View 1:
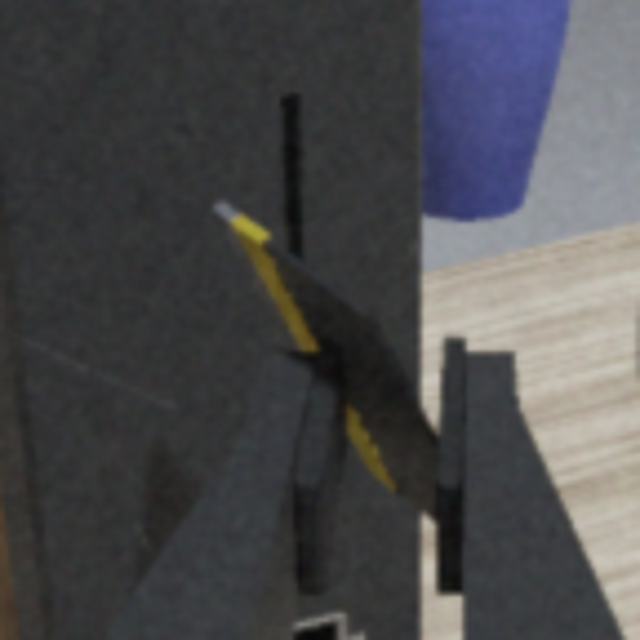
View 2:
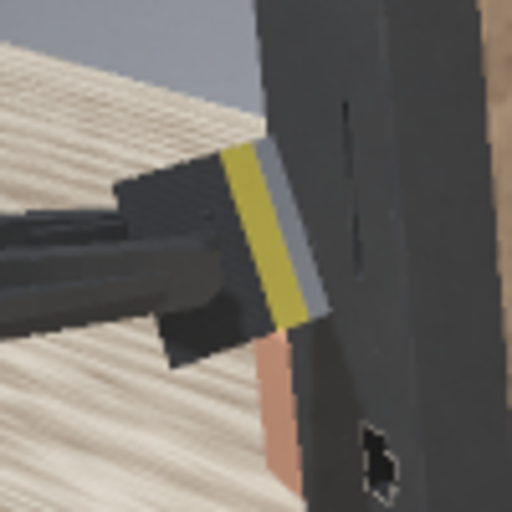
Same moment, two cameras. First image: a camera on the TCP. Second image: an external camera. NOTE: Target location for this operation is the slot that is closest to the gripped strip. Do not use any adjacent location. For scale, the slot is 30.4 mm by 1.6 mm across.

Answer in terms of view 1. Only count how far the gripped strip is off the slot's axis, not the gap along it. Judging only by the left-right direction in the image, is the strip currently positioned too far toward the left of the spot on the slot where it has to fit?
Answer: Yes
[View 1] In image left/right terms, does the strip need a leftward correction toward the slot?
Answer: No
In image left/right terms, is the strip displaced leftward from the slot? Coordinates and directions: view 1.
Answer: Yes
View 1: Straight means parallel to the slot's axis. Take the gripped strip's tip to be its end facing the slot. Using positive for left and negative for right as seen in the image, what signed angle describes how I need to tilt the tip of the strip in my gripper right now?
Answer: -6°
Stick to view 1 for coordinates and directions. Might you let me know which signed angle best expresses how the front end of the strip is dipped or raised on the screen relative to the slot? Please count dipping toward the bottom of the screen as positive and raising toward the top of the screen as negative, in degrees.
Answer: +2°
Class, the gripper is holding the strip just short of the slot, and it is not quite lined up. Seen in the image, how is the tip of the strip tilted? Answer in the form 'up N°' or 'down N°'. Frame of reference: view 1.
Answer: down 2°
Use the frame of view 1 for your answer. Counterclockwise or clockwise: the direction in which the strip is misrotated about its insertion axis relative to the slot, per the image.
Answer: counterclockwise
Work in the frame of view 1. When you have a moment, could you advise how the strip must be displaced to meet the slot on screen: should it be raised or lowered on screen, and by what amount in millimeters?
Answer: Raised, 4.4 mm
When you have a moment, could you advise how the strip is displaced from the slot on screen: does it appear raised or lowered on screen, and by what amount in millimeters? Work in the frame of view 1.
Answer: Lowered, 4.4 mm
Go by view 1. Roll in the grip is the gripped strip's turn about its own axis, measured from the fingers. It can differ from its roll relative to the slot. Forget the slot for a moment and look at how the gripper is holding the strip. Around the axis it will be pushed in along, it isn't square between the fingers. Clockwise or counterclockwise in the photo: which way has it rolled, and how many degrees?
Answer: counterclockwise, 25 degrees
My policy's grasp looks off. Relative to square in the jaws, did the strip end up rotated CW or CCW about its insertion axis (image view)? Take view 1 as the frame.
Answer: CCW
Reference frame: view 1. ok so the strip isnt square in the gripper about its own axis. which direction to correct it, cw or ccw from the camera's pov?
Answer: cw
